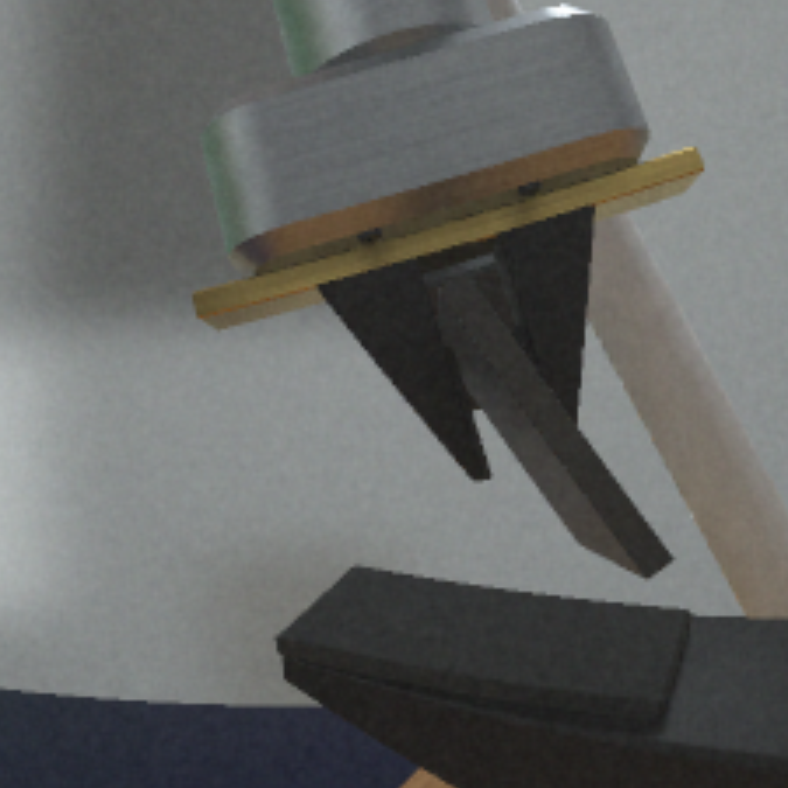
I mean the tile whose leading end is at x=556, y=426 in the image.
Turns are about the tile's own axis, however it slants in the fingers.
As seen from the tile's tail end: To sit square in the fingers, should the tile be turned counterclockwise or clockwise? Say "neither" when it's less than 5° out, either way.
counterclockwise
